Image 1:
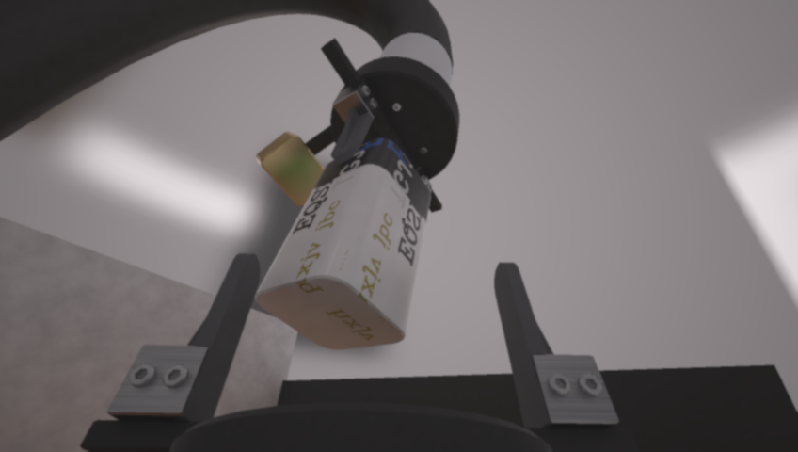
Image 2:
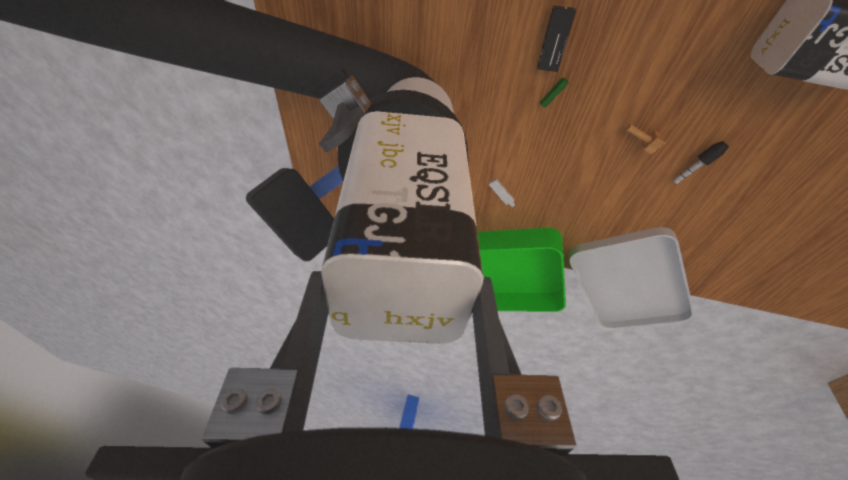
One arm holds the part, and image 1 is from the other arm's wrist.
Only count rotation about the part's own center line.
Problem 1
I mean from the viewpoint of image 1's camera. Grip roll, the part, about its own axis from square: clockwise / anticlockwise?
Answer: anticlockwise
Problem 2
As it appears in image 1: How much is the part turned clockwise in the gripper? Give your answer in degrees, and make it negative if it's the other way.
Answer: -3
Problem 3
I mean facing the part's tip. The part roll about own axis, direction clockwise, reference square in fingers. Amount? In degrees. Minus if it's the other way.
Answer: -3
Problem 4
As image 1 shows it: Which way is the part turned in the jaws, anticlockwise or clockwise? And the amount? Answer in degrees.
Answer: anticlockwise, 3 degrees
